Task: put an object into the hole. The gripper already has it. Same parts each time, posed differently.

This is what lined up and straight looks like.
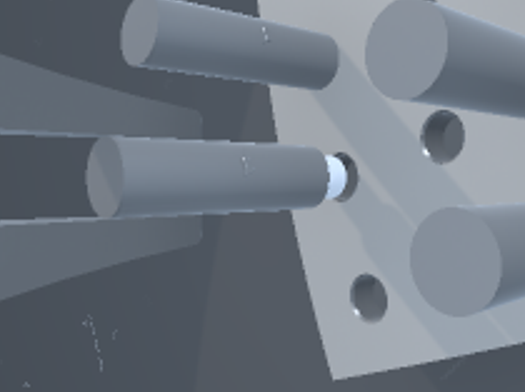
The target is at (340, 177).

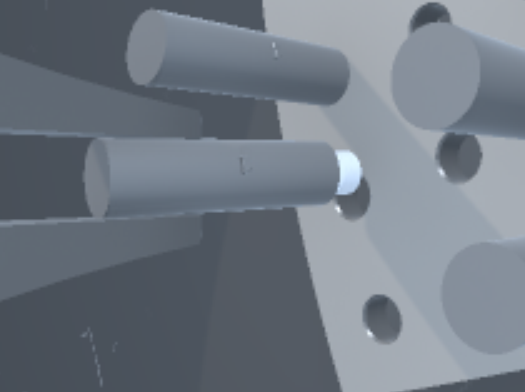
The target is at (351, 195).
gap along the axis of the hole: 1.9 mm

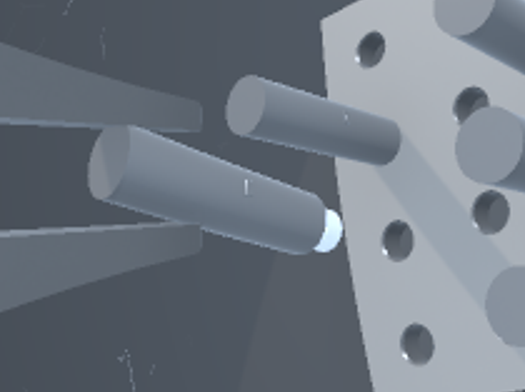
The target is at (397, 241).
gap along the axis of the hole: 29.7 mm

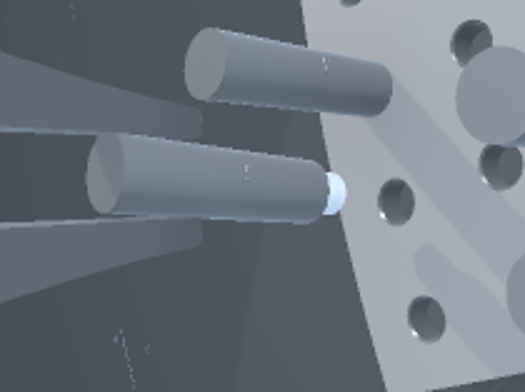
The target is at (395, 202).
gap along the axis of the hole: 11.9 mm

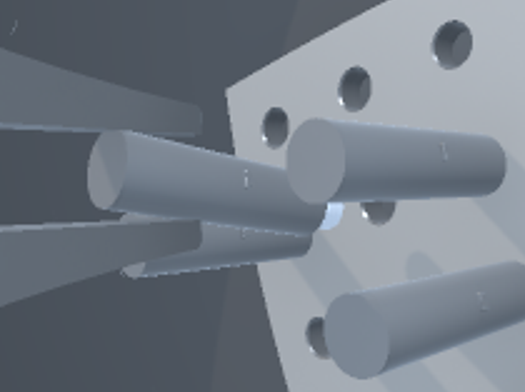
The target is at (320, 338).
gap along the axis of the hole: 11.2 mm

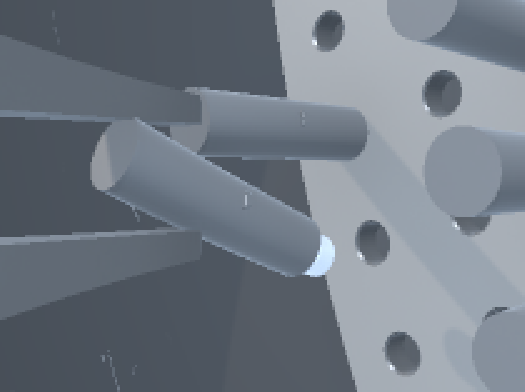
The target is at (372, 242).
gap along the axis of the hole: 17.1 mm

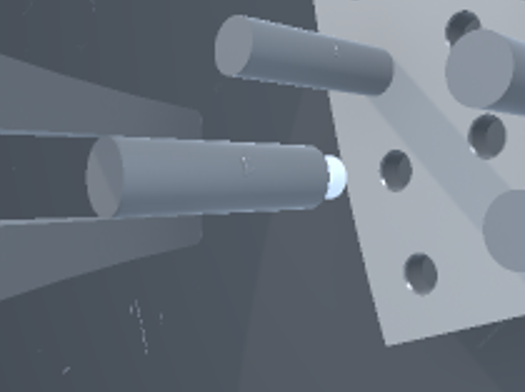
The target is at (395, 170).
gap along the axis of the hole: 27.5 mm

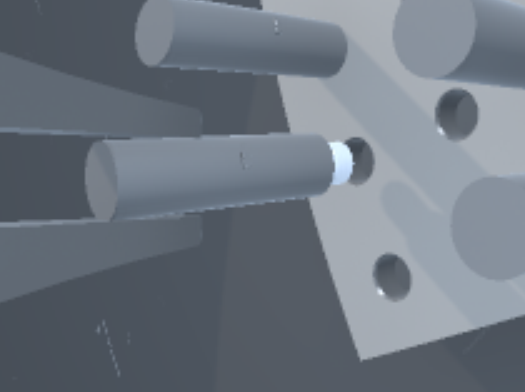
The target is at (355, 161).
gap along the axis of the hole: 6.8 mm
